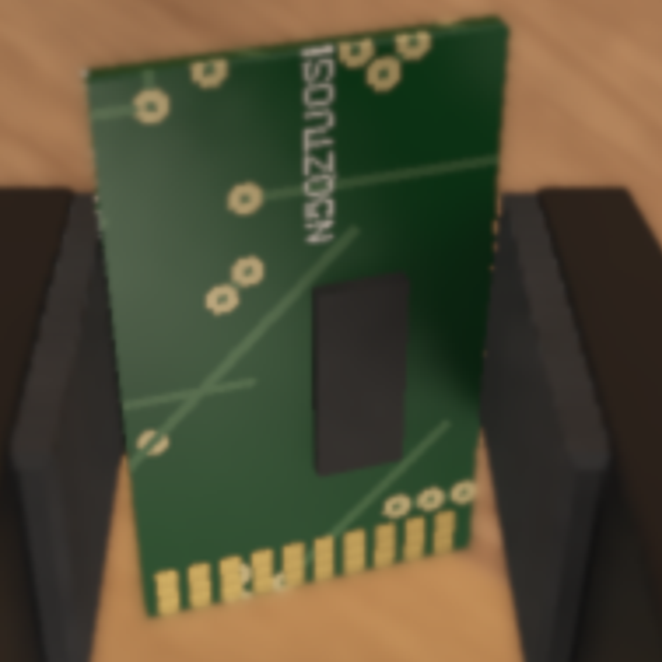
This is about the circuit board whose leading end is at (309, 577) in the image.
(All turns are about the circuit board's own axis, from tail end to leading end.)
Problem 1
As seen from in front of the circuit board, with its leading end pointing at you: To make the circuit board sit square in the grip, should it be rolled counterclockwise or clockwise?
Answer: counterclockwise

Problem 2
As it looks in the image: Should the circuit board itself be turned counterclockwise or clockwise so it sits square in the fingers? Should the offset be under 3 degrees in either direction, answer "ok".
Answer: clockwise
